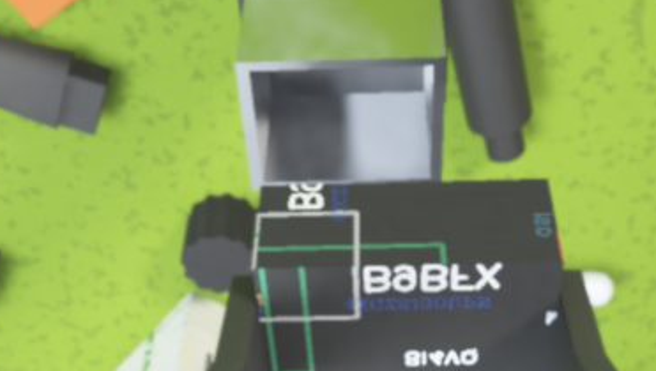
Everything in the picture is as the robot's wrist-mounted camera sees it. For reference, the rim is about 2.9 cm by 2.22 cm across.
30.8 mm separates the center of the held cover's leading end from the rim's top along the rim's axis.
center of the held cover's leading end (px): (403, 264)
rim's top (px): (343, 127)
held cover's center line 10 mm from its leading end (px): (406, 321)
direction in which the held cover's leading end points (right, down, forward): [0.00, -0.74, 0.67]
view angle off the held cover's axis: 43°
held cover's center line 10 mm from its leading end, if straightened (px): (406, 321)
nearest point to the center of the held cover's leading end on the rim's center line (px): (341, 272)
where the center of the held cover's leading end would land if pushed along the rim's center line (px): (397, 118)
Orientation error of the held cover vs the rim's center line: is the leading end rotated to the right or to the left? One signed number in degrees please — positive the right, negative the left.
0
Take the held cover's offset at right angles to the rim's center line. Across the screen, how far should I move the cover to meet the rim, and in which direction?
7.8 mm to the left
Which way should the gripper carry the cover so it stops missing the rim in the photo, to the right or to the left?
It should carry it to the left.
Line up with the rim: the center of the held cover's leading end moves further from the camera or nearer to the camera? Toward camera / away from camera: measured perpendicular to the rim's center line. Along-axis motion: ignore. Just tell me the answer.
further
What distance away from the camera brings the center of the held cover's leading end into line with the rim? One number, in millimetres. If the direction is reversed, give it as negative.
1.3
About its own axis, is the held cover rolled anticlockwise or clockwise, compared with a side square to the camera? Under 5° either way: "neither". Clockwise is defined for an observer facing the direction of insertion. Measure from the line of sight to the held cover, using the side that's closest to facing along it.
neither
